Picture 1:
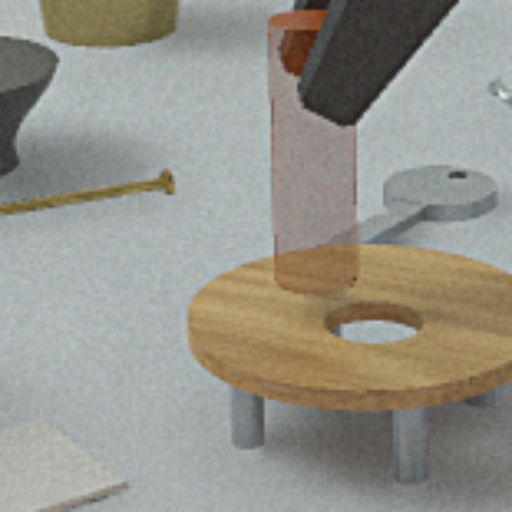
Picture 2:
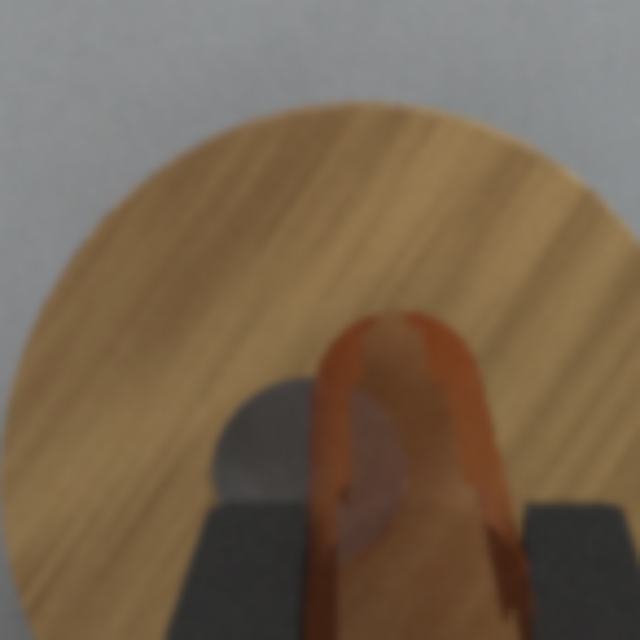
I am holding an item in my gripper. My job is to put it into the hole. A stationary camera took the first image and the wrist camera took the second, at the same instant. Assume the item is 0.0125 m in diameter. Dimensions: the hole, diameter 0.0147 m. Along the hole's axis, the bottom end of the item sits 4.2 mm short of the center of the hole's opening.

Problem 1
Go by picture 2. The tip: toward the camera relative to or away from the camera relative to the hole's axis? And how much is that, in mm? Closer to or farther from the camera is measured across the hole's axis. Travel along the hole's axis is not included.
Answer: Toward, 8.0 mm
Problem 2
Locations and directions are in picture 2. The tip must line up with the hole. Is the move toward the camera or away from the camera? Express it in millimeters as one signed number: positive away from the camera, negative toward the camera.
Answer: 8.0
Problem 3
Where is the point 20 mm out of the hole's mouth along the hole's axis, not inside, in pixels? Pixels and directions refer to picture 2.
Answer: [292, 586]
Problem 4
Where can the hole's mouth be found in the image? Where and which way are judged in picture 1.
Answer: [373, 322]
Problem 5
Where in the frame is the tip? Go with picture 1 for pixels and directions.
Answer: [316, 281]
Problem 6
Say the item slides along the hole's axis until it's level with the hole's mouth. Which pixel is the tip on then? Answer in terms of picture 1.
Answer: [316, 307]
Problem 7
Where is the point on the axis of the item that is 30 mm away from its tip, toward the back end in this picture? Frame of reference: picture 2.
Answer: [413, 551]
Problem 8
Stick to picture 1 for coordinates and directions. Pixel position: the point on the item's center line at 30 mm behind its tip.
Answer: [312, 86]
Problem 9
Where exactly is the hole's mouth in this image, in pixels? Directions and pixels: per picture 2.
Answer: [308, 478]
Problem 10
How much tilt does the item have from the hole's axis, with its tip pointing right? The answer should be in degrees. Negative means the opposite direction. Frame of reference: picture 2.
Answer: -2
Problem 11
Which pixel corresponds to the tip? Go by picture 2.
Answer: [397, 393]
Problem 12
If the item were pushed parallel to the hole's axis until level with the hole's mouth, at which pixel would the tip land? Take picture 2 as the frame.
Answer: [397, 376]
